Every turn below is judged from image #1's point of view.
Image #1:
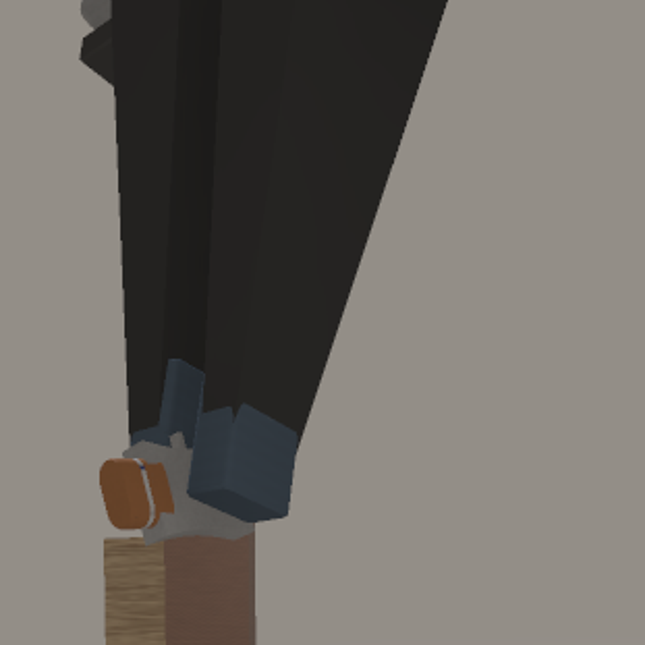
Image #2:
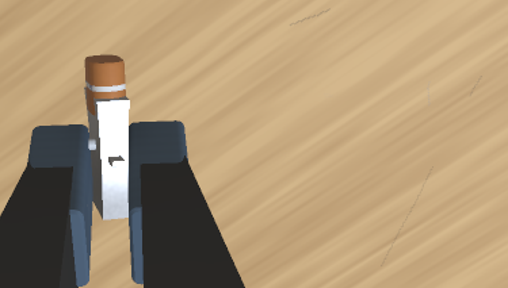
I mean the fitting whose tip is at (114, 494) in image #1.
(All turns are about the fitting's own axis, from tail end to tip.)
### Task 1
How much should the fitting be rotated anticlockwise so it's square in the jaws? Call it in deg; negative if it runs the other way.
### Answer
-11
